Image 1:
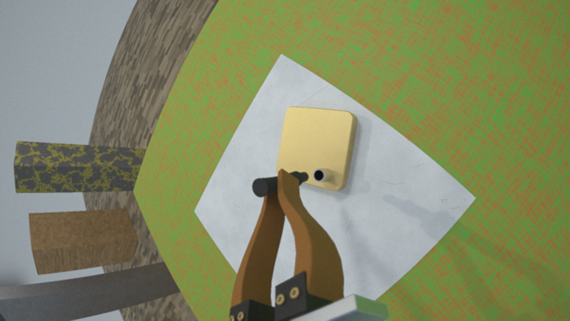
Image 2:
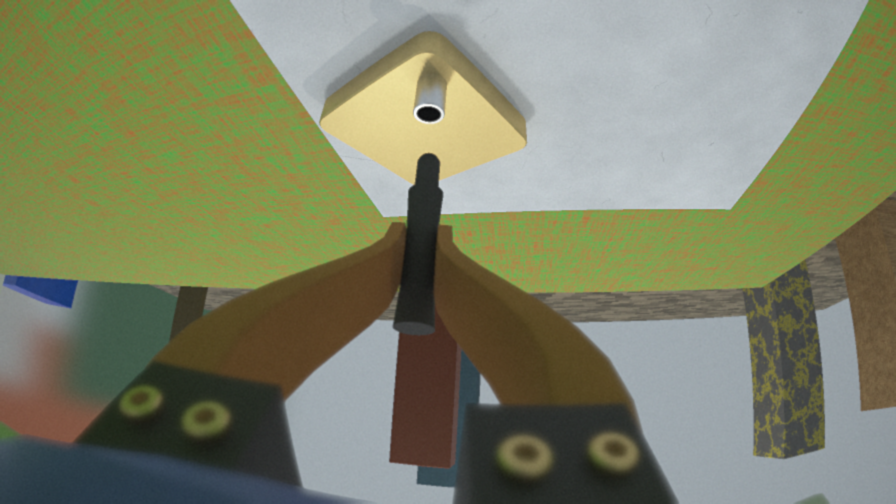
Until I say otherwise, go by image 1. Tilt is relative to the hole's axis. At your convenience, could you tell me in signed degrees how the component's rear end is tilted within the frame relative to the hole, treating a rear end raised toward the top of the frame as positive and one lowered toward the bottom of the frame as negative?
-6°

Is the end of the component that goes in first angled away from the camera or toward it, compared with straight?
away

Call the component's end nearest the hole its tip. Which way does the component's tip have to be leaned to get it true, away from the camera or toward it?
Toward

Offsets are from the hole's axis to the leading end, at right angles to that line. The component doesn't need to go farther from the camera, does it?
No, it doesn't.

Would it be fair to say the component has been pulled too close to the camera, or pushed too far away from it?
pushed
